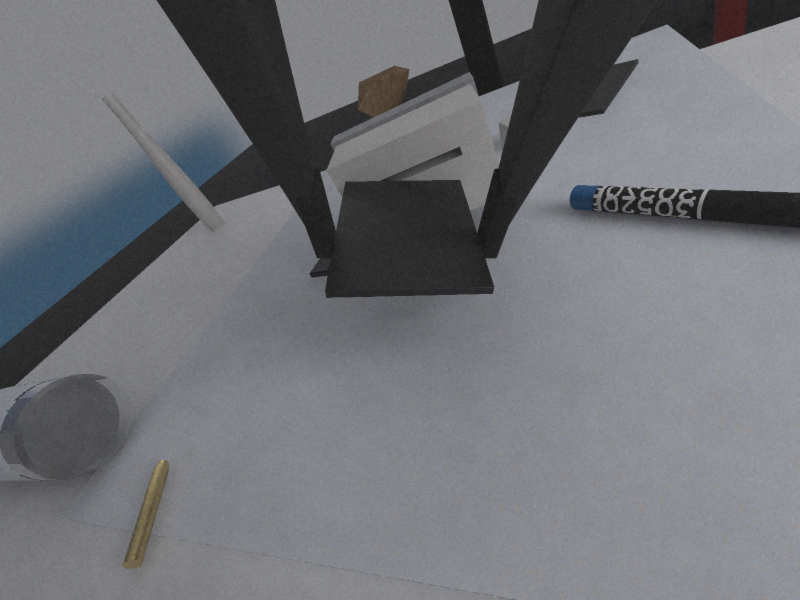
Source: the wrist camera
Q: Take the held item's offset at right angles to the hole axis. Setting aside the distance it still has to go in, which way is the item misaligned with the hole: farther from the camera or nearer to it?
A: Farther
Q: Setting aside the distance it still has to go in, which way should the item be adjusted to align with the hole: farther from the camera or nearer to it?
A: Nearer
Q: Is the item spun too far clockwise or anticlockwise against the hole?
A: clockwise
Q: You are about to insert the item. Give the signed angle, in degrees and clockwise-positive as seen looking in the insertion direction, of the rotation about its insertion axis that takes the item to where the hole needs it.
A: -24°
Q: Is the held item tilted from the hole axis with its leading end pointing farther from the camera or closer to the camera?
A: Closer
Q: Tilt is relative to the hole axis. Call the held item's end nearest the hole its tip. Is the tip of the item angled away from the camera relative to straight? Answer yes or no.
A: no
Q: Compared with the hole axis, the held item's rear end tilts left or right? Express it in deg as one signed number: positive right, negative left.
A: 2
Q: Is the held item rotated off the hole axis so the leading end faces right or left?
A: Left
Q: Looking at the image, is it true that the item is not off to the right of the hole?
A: Yes
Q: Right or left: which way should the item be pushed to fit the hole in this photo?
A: It should be pushed to the right.
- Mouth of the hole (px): (405, 174)
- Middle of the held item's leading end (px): (403, 183)
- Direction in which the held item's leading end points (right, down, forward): [-0.04, -0.66, 0.75]
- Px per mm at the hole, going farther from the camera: 2.1
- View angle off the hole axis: 22 degrees
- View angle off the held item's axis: 26 degrees
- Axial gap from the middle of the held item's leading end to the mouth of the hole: 1 mm
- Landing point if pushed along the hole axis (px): (403, 182)
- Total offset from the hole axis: 4 mm
